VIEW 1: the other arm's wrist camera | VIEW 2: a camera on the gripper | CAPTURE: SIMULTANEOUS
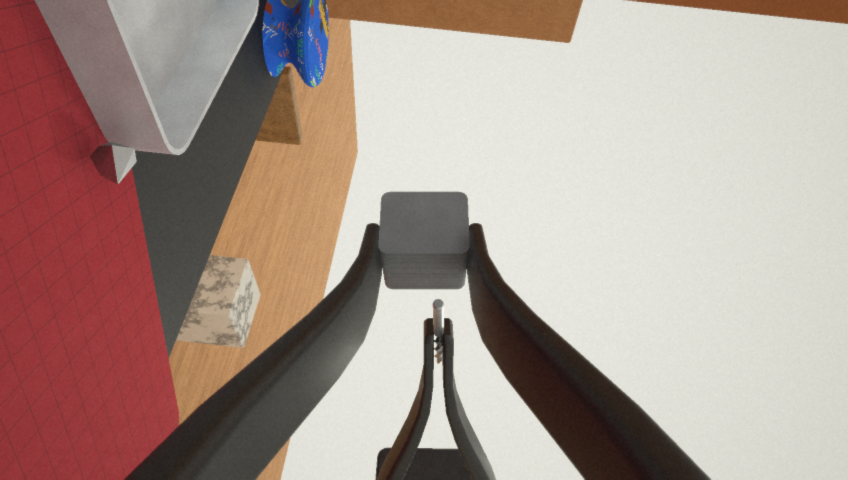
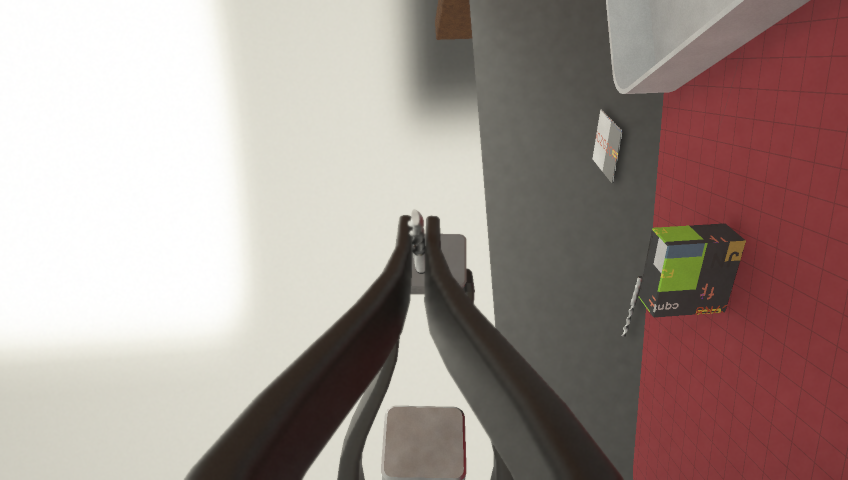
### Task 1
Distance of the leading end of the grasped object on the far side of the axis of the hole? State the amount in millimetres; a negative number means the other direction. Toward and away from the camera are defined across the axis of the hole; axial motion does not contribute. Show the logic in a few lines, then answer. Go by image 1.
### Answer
Leading end at (438,303), hole at (439,271)
Gap along the axis ≈ 15.4 mm
Pushed straight in, it lands at (439,280)
Its miss has a component of 9.0 px toward the camera
Scale that way ≈ 3.54 px/mm
Offset = 9.0 / 3.54 = 2.5 mm
Answer: -2.5
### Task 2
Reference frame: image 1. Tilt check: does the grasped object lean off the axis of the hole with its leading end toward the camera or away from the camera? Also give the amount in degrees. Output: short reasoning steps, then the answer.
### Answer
Leading end at (438,303)
50 mm back along its center line: (438,358)
If it were straight, that would be at (436,358)
The difference has a component of 0.5 px away from the camera
At about 2.75 px/mm, that's 0.5 / 2.75 = 0.2 mm
Its rear end leans asin(0.2 / 50) = 0° that way
Answer: 0°
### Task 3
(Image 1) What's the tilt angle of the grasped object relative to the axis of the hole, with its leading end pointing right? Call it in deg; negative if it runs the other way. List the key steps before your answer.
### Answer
Leading end at (438,303)
50 mm back along its center line: (438,358)
If it were straight, that would be at (436,358)
The difference has a component of 2.1 px right
At about 2.82 px/mm, that's 2.1 / 2.82 = 0.7 mm
Its rear end leans asin(0.7 / 50) = 1° that way, so its leading end points left
Answer: -1
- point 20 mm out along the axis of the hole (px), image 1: (438,301)
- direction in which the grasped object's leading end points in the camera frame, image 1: [-0.01, -0.49, -0.87]
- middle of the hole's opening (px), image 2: (421,268)
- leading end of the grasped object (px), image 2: (421,267)
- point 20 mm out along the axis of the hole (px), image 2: (421,254)
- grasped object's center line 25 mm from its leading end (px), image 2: (418,247)
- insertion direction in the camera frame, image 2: [-0.01, 0.23, 0.97]
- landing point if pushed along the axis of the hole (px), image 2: (421,276)
